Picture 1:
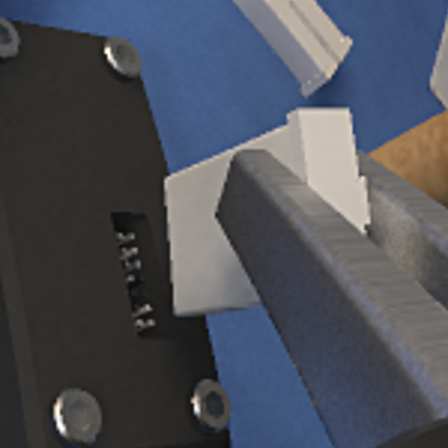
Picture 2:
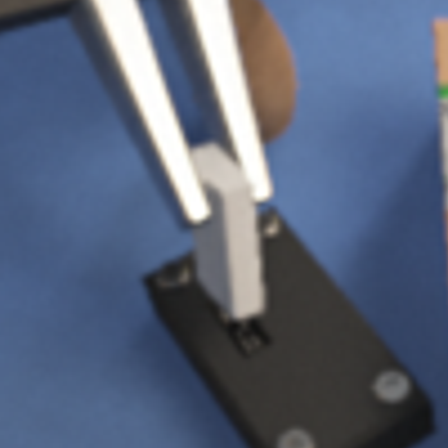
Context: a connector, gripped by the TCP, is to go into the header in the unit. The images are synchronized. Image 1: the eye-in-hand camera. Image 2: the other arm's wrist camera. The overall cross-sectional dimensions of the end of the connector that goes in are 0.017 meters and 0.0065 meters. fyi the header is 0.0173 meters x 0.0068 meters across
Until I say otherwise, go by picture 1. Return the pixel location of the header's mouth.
(143, 274)
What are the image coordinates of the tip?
(190, 245)
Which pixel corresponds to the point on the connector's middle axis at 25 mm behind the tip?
(312, 210)
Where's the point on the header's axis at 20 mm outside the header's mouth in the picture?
(249, 208)
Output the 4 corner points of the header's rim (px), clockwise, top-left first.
(109, 211), (147, 213), (176, 338), (137, 339)
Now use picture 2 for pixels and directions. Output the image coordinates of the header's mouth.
(238, 321)
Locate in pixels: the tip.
(230, 295)
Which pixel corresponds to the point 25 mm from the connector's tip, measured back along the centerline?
(219, 186)
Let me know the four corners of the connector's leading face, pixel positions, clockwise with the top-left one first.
(197, 280), (225, 271), (264, 310), (234, 321)
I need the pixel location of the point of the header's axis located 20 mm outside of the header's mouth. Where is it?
(221, 263)
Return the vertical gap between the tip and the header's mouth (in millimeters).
9.4 mm
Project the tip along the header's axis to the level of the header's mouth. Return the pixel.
(238, 322)
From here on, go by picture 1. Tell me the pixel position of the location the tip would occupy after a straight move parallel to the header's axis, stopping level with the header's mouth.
(143, 274)
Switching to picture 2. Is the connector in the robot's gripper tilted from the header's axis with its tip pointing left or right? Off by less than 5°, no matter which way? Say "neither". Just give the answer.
left
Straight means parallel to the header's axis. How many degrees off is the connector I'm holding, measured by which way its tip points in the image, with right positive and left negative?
-9°
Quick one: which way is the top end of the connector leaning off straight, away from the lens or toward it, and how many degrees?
Away from the lens, 18°
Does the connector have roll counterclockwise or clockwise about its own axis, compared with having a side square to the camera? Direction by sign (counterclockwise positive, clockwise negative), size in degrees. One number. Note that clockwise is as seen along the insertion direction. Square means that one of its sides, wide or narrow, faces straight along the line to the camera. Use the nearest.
23
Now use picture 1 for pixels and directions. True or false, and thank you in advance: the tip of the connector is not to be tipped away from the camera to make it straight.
True
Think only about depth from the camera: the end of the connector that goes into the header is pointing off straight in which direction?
Away from the camera
